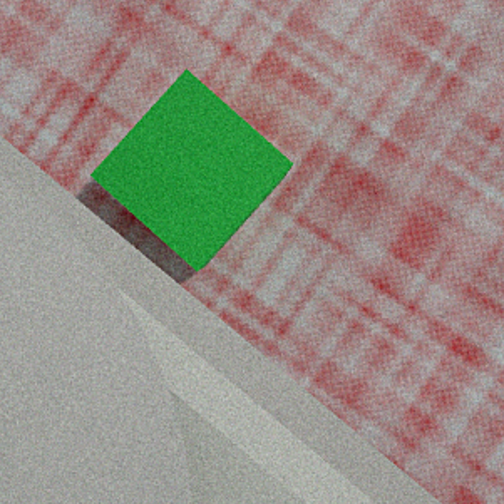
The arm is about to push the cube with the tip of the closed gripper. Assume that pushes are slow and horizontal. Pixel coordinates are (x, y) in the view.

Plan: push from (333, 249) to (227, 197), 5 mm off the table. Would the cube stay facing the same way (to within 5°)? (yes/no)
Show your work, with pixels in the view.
In the view, it goes mostly left.
The center of mass is at (196, 177). Projected to the push's height, it's at (199, 181).
The push's line passes through the center of mass.
Pushing left, through the center of mass, slides it with almost no turn.
Answer: yes
